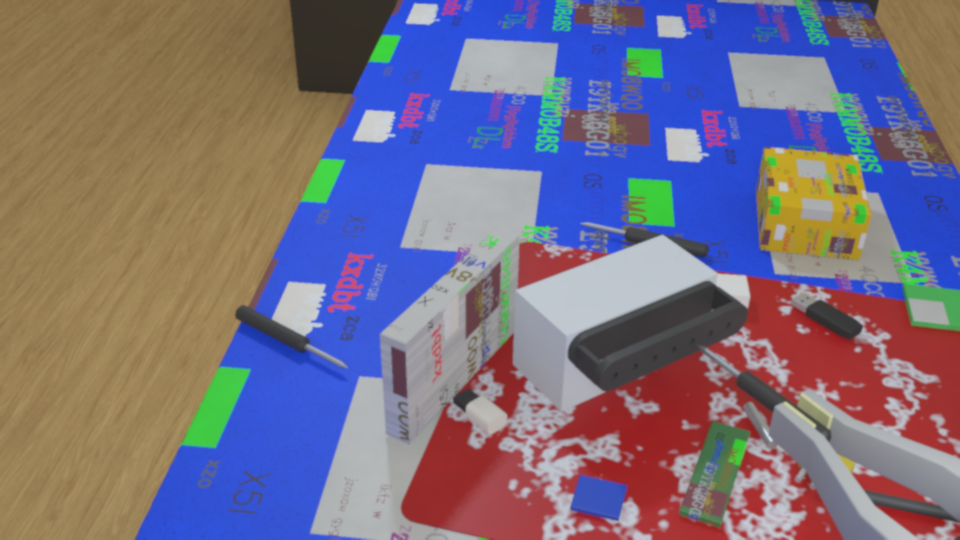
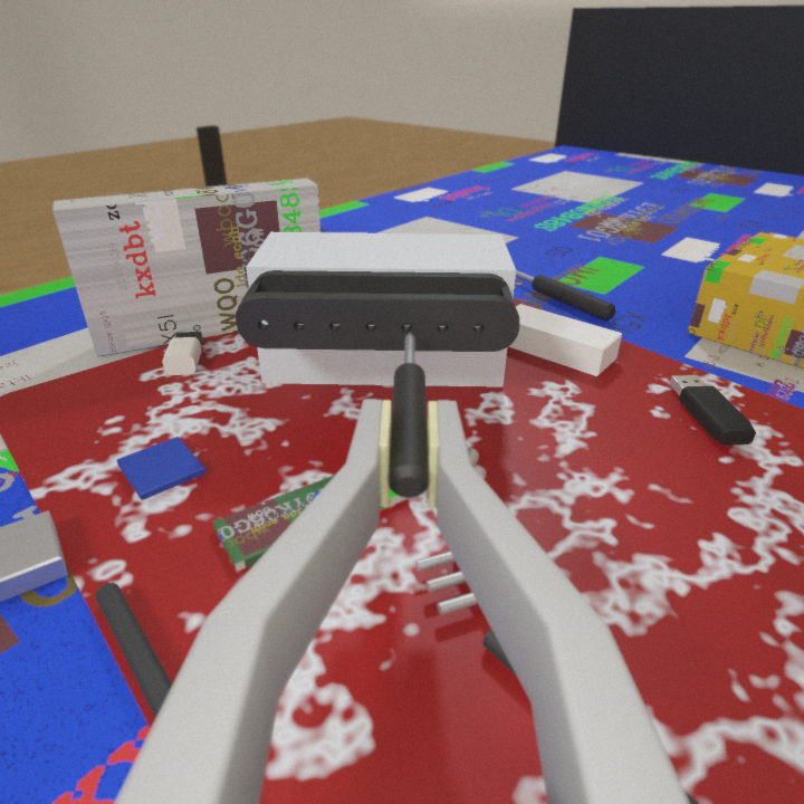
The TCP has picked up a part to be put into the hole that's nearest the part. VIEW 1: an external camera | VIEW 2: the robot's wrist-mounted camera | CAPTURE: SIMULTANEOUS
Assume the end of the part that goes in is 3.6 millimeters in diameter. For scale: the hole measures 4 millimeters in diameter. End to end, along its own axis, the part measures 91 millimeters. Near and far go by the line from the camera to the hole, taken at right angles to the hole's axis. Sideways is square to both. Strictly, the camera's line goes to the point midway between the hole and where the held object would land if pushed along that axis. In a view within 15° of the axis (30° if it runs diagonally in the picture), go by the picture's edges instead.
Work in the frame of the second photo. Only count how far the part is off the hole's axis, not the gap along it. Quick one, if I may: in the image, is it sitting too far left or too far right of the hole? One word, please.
right
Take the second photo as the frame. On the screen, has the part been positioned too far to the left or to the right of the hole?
It has been positioned too far to the right.
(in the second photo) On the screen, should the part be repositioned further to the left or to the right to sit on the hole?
It should be repositioned further to the left.
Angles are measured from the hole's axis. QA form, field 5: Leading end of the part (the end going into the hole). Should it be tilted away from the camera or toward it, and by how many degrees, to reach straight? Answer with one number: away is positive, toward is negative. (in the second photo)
-2.0°
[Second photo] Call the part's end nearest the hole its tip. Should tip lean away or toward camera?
toward
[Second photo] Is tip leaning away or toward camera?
away
